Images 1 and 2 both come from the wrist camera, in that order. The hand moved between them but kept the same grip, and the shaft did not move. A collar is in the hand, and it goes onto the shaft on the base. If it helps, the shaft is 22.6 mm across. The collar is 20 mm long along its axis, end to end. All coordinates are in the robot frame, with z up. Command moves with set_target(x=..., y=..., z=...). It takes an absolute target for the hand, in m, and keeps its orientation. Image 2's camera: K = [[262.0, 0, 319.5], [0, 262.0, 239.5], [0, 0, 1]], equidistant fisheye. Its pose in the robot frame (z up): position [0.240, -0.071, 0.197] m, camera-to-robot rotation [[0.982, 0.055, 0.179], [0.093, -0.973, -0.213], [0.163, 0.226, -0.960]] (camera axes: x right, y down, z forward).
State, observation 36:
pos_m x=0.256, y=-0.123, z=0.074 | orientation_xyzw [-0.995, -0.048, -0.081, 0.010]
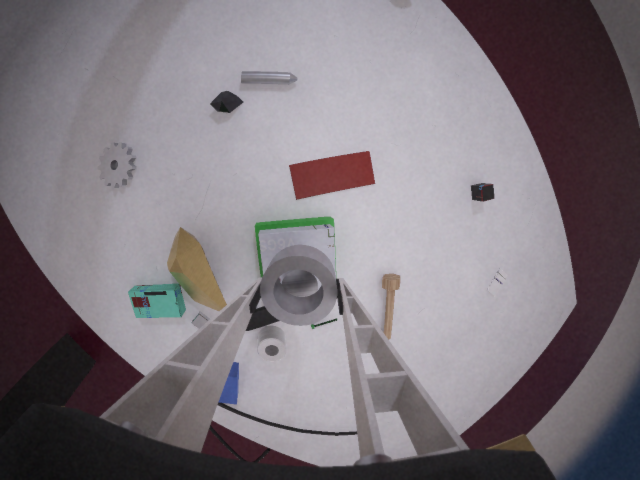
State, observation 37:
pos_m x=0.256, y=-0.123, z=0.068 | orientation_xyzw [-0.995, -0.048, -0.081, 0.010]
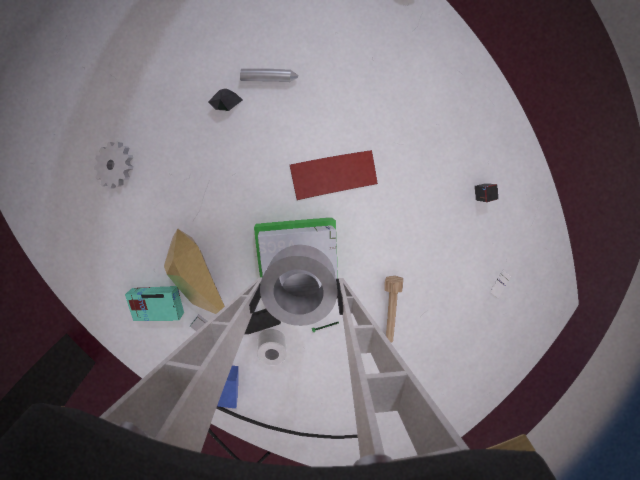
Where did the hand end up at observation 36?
x=0.256, y=-0.123, z=0.074
